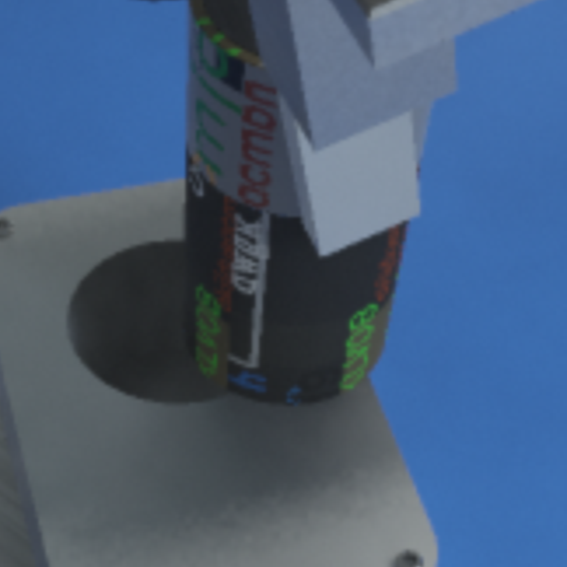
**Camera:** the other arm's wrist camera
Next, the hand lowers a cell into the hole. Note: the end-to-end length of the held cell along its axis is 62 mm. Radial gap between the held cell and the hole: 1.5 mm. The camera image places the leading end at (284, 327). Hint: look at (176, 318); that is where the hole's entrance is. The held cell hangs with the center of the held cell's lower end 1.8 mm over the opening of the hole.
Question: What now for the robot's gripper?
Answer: Shift the cell 17.7 mm left and 2.3 mm farther from the camera. Then slide it straight in.
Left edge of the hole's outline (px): (67, 312)
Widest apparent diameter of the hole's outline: 218 px
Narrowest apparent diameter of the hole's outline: 162 px
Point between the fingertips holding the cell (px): (307, 132)
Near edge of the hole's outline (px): (169, 403)
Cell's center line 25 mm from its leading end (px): (296, 210)
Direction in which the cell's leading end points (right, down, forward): [-0.02, 0.52, 0.86]
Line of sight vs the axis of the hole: 43 degrees
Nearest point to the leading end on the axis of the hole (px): (176, 310)
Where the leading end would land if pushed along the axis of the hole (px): (283, 335)
